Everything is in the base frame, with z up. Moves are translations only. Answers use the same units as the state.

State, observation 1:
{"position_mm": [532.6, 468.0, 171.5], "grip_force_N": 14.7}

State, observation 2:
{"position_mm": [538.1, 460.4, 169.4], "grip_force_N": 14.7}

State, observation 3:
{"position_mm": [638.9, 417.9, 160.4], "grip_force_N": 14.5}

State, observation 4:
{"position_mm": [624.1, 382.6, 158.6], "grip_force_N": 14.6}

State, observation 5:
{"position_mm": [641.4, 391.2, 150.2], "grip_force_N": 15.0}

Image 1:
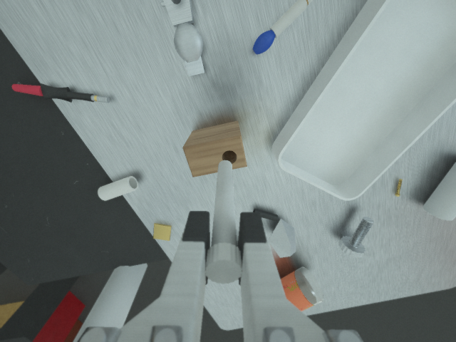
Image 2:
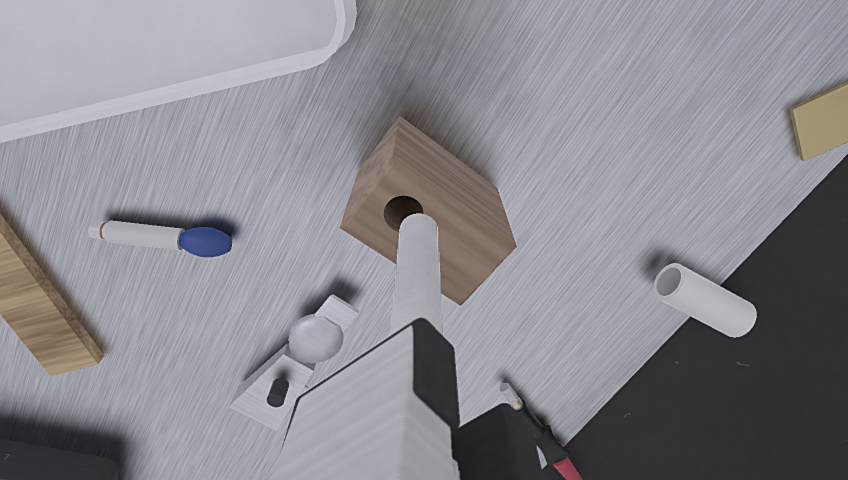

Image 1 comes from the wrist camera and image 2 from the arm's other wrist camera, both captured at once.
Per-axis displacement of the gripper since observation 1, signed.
[108.8, -76.8, -21.3]
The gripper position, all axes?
[641.4, 391.2, 150.2]
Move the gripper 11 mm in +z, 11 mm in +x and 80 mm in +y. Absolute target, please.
[652.4, 471.2, 161.2]
